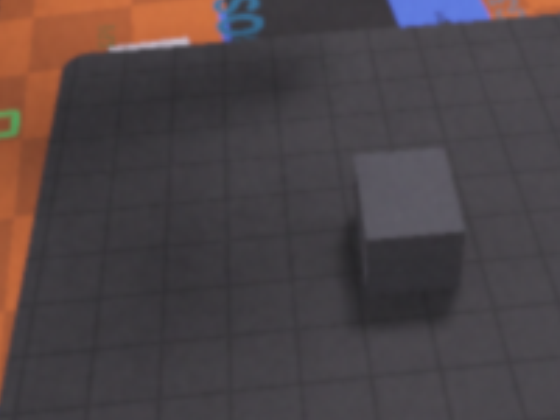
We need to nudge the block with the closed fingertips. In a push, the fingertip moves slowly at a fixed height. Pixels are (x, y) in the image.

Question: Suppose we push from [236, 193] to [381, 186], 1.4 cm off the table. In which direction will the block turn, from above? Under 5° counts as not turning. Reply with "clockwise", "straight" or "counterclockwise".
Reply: clockwise
